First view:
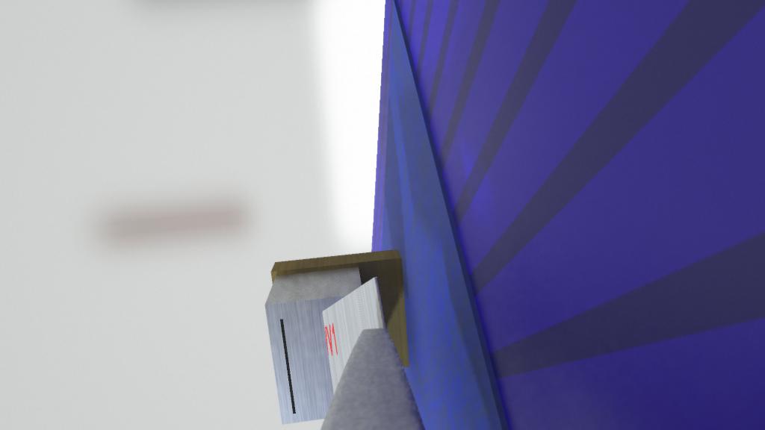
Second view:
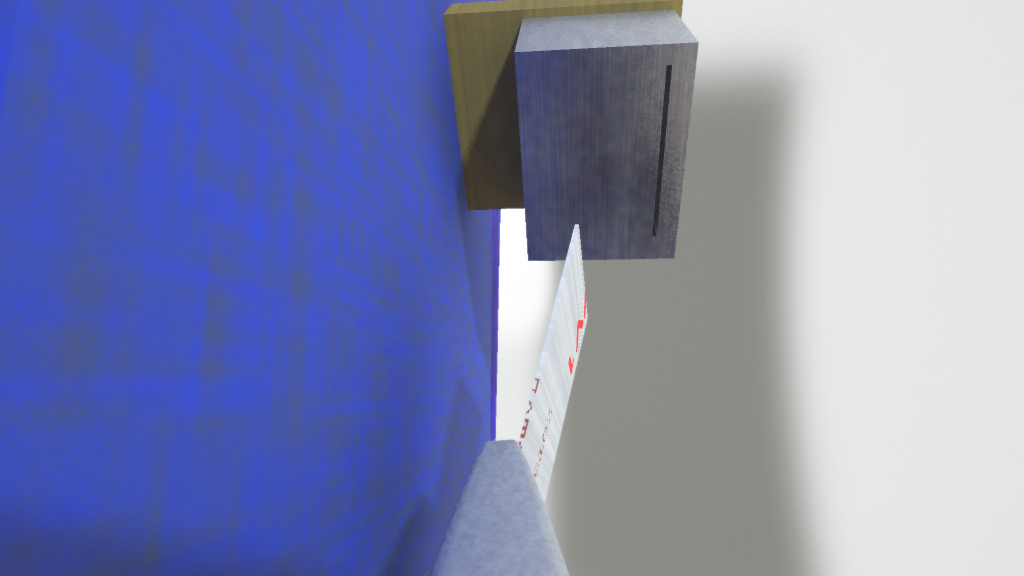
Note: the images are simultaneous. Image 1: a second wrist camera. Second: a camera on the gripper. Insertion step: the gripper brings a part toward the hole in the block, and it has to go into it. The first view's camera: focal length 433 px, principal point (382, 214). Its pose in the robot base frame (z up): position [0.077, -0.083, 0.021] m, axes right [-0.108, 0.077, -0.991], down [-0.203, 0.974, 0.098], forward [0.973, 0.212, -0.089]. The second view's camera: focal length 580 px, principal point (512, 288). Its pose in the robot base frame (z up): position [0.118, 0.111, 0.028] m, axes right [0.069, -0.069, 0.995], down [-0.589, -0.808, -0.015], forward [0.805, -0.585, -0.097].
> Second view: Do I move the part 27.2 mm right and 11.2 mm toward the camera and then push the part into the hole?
Not yet. Tilt the part's tail end 18.7° right and 26.1° toward the camera, pivoting on its tip. Then make that move, and slide it straight in.
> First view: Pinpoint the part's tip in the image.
(331, 374)
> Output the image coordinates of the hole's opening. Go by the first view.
(288, 367)
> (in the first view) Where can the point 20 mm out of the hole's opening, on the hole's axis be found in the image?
(283, 390)
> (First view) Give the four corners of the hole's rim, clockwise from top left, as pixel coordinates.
(280, 320), (283, 320), (295, 412), (292, 412)
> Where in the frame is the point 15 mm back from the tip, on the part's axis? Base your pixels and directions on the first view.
(338, 375)
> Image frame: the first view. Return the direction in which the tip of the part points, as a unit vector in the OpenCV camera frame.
[-0.29, 0.31, 0.91]
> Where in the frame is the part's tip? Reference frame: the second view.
(582, 277)
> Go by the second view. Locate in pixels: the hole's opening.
(661, 158)
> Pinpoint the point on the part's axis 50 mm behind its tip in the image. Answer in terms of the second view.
(537, 464)
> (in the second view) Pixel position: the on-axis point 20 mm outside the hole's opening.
(671, 189)
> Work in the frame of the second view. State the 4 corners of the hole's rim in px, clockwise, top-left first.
(666, 68), (671, 68), (656, 234), (652, 234)
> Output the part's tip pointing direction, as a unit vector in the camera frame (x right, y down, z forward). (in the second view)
[0.26, -0.88, 0.39]
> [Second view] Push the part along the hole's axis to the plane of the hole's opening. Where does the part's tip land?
(579, 209)
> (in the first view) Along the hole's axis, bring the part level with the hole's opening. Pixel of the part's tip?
(332, 333)
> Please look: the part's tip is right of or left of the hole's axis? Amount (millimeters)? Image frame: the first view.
right, 20.6 mm
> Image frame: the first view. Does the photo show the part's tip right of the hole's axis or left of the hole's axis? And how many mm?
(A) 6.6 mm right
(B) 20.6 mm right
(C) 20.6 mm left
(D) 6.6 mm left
B
